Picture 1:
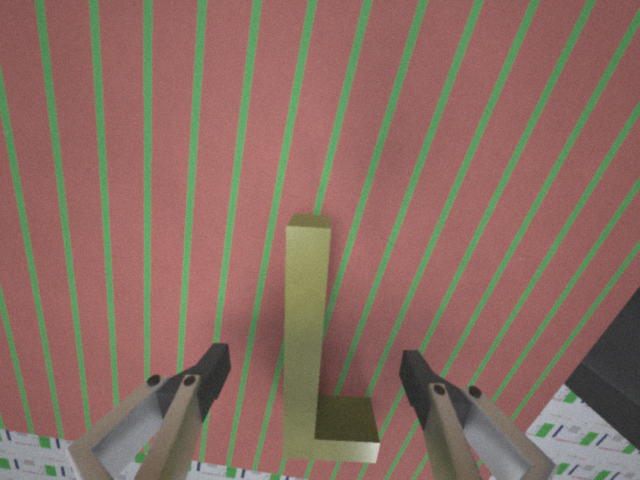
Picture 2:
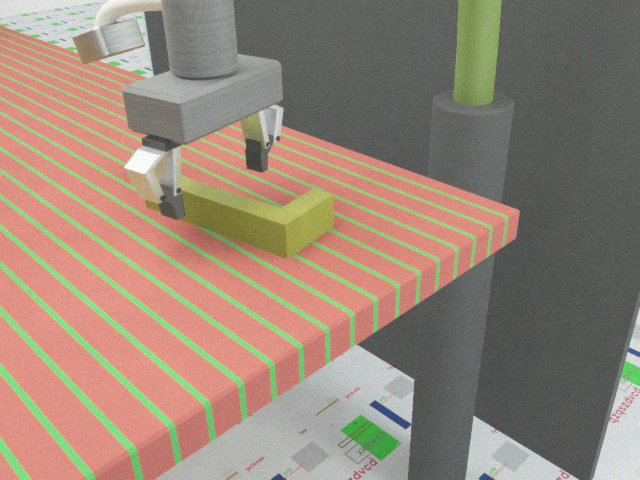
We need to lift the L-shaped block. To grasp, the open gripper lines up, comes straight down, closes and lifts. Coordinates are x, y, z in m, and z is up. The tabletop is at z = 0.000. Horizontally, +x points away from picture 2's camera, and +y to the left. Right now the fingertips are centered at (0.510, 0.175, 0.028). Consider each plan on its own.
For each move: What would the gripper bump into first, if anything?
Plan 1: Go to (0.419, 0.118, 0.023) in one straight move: The L-shaped block
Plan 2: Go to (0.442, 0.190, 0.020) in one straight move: The L-shaped block
